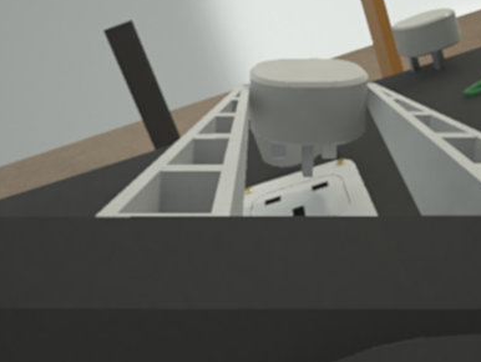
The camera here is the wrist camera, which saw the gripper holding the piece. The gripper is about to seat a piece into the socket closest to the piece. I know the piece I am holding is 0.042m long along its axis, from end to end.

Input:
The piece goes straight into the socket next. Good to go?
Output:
No. Tilt the piece's upper end 19° left and 4° away from the camera, pivoting on its bottom. Shift the piece 8 mm left and 3 mm toward the camera. Then guide it straight in.
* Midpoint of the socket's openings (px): [297, 203]
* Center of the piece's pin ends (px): [305, 165]
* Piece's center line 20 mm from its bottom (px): [306, 121]
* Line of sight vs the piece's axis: 65°
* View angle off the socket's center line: 63°
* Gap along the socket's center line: 14 mm
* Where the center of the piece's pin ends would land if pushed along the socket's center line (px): [315, 194]
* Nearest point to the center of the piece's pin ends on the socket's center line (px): [287, 174]
